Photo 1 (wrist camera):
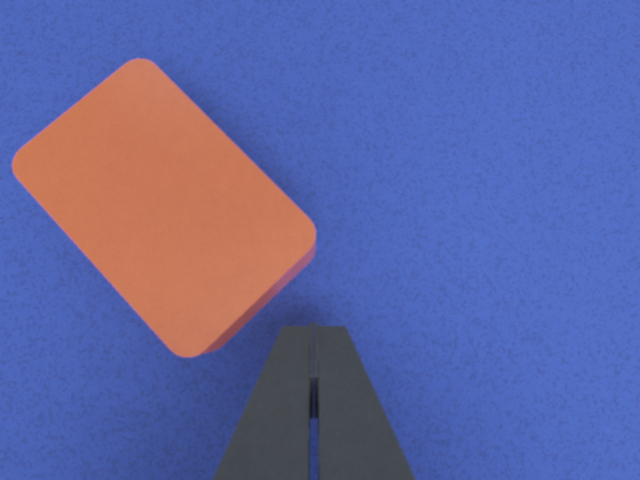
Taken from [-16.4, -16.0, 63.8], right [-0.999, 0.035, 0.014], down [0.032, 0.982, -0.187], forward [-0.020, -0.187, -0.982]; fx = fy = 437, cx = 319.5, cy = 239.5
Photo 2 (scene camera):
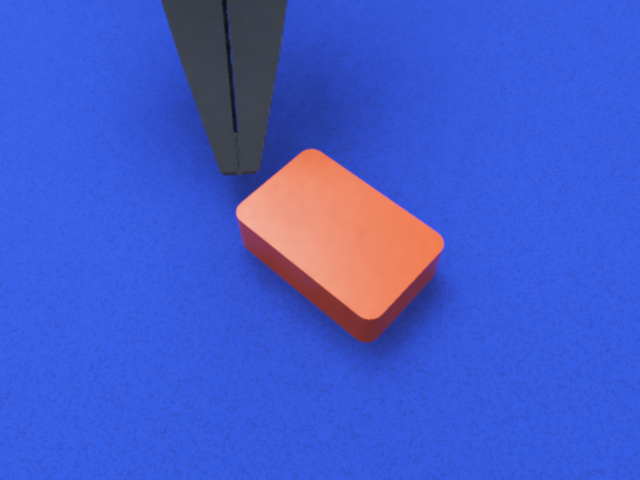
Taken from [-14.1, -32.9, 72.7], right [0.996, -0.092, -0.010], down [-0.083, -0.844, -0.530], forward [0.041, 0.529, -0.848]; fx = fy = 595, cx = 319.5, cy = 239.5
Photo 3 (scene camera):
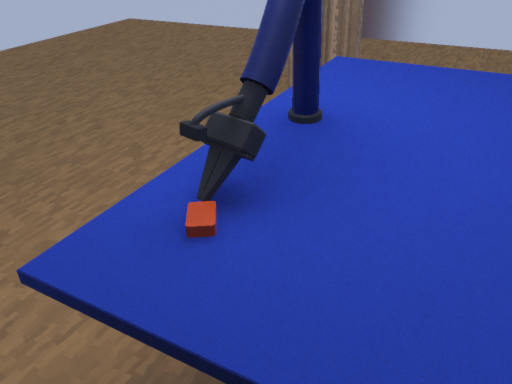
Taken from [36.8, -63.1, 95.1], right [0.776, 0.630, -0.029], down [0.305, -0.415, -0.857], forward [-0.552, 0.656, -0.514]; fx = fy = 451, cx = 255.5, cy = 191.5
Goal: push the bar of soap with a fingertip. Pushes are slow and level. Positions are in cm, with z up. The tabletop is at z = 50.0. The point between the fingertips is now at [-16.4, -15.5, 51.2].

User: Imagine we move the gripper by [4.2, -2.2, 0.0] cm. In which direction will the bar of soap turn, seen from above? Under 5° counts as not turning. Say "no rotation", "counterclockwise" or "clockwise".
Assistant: clockwise

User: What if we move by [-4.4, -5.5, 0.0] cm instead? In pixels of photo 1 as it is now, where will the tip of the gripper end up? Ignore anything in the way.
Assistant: [450, 153]

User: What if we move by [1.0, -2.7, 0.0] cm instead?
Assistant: [276, 248]
